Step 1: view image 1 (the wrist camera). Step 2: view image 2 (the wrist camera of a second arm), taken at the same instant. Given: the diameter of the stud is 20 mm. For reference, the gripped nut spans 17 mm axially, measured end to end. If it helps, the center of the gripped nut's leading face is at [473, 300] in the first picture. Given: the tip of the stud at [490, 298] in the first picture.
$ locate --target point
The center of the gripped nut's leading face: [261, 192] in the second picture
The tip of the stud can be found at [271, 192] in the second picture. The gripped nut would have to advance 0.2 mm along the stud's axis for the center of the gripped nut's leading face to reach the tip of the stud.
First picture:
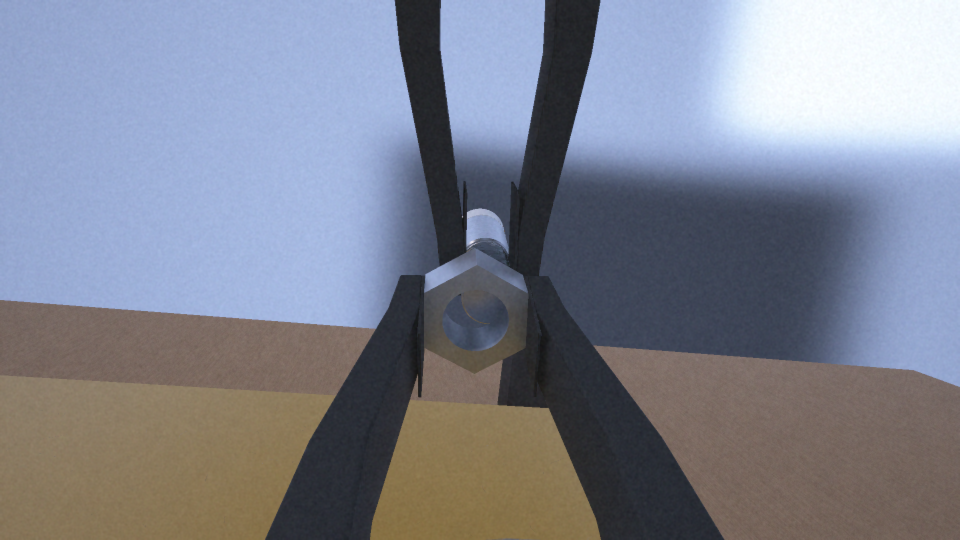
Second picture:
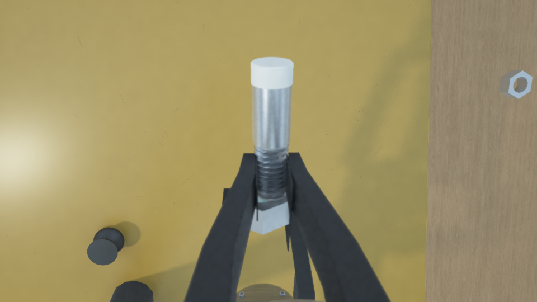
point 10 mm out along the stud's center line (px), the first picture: [491, 310]

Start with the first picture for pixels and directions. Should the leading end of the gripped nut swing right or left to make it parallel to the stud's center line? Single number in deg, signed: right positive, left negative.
0.0

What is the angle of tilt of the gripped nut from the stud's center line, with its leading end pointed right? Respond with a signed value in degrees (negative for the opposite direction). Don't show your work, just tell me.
0.0
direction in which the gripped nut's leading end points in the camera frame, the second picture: [0.00, -0.89, -0.46]

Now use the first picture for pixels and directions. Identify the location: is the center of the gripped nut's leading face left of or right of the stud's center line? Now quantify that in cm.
0.5 cm left

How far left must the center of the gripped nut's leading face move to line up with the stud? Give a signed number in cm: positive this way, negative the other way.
-0.5
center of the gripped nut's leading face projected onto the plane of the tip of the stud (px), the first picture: [473, 299]
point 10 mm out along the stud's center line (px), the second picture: [270, 205]
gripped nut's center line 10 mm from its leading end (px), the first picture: [474, 312]
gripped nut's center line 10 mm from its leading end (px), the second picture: [262, 205]
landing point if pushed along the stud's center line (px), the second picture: [261, 192]

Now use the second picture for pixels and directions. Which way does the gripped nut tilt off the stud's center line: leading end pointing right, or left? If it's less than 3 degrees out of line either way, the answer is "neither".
neither
